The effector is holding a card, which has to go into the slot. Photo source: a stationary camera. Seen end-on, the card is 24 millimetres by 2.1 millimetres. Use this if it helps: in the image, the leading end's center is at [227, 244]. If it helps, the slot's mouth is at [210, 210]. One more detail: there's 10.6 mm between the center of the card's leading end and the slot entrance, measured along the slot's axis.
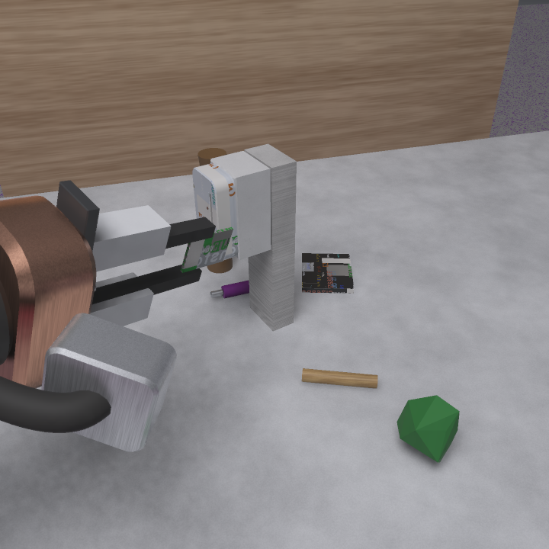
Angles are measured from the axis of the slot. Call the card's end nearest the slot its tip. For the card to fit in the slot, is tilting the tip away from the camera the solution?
No
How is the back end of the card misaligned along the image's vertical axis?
Tilted up
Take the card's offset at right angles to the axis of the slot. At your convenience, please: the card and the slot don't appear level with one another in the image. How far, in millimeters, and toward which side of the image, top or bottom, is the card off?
Toward the bottom, 23.0 mm
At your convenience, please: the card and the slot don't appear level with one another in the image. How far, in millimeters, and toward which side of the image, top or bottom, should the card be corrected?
Toward the top, 23.0 mm
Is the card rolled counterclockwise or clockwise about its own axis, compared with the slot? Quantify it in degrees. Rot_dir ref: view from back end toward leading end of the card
Clockwise, 12 degrees
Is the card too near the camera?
Yes
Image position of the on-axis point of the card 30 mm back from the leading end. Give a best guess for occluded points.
[188, 254]
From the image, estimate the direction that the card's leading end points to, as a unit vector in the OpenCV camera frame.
[0.67, -0.23, 0.71]
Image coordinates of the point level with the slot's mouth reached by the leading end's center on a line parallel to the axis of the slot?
[242, 239]
